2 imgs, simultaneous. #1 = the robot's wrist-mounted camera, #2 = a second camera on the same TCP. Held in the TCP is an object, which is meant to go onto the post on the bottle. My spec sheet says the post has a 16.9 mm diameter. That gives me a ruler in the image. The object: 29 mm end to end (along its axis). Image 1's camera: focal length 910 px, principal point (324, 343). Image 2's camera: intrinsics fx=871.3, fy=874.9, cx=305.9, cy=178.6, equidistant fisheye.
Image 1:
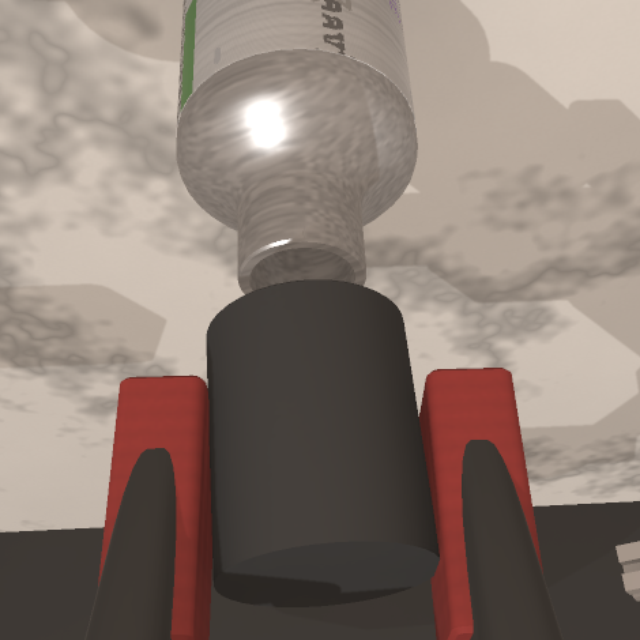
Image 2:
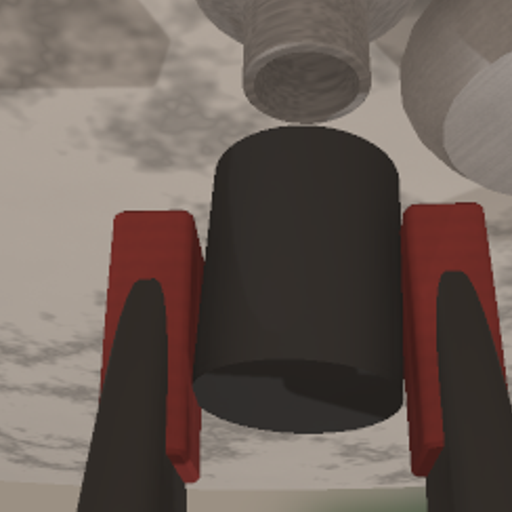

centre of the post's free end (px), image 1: (302, 280)
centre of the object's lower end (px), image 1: (305, 333)
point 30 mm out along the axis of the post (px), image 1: (311, 496)
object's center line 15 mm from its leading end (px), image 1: (316, 449)
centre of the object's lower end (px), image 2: (306, 181)
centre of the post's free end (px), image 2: (306, 86)
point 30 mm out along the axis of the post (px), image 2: (309, 297)
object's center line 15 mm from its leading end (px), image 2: (302, 286)
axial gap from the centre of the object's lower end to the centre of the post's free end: 1.1 cm
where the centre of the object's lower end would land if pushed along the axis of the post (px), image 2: (306, 110)
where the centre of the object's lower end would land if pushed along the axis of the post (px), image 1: (302, 257)
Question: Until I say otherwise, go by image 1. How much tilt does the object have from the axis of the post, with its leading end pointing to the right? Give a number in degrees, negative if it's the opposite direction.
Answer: -3
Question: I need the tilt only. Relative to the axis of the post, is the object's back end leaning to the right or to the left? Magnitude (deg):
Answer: 3° right
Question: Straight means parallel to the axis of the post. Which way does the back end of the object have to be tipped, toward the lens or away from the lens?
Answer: Toward the lens
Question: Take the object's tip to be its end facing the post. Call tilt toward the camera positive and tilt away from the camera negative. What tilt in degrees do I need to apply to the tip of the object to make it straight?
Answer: -2°
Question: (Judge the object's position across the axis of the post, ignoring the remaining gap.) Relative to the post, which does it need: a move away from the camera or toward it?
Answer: away
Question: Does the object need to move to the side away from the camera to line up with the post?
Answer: Yes
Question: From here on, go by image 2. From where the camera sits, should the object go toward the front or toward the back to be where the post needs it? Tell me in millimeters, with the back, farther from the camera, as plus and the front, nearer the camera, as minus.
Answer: -5 mm
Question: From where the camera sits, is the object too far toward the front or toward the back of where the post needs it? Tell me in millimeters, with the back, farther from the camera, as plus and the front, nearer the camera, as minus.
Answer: +5 mm
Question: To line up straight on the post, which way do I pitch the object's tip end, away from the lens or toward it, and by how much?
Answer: Toward the lens, 2°
